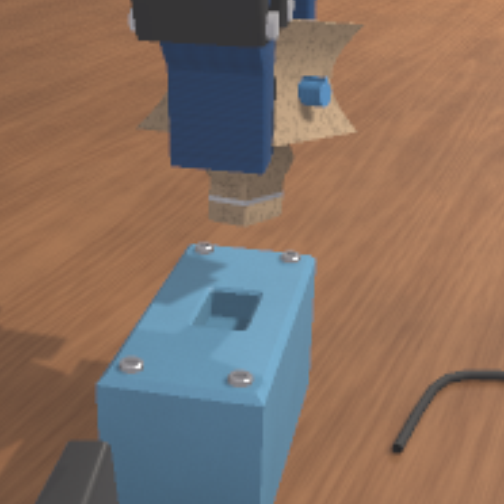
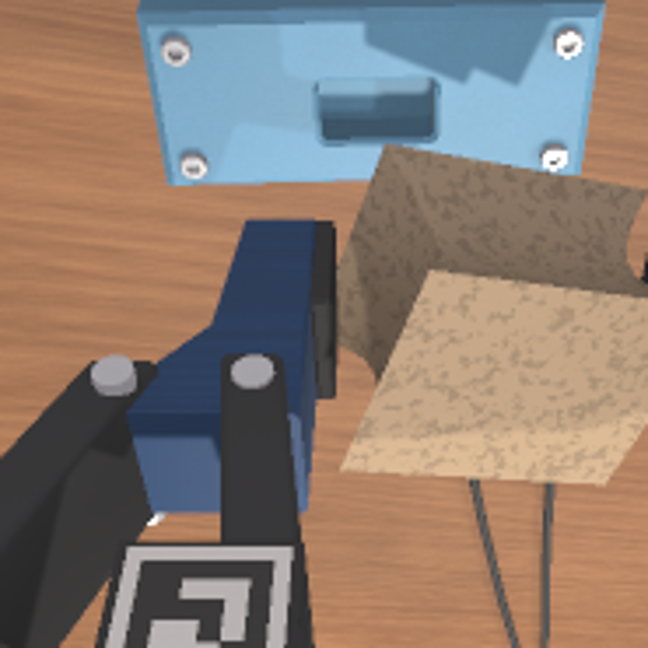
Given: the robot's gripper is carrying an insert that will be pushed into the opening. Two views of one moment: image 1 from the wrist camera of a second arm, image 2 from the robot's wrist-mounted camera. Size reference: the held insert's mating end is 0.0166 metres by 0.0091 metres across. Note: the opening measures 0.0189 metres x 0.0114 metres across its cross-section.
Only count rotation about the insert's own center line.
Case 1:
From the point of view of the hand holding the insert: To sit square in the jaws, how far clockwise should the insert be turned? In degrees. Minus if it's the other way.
-19.1
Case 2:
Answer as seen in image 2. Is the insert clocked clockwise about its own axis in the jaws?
yes
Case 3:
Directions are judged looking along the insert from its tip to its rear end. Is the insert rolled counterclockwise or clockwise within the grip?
counterclockwise
